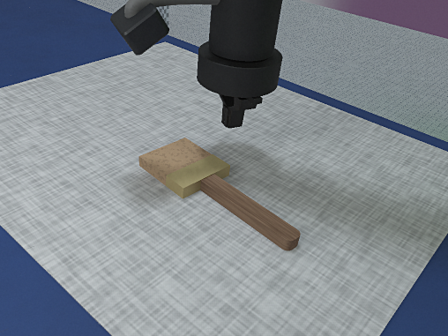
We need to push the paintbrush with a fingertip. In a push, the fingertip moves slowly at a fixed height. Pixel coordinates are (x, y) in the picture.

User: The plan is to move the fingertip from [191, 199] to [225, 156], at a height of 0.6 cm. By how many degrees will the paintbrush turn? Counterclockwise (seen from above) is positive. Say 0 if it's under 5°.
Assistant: 31
